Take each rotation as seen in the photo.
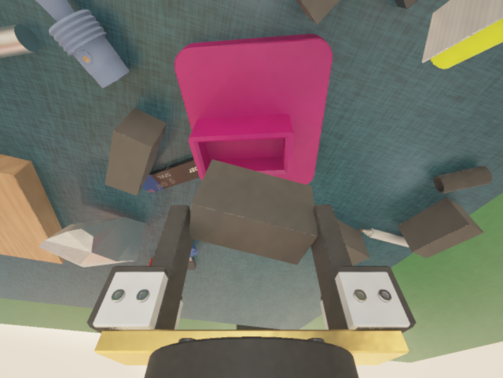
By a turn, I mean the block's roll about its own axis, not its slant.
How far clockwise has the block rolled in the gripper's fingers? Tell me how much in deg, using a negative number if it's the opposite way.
+13
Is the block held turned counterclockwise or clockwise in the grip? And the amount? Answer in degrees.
13° clockwise
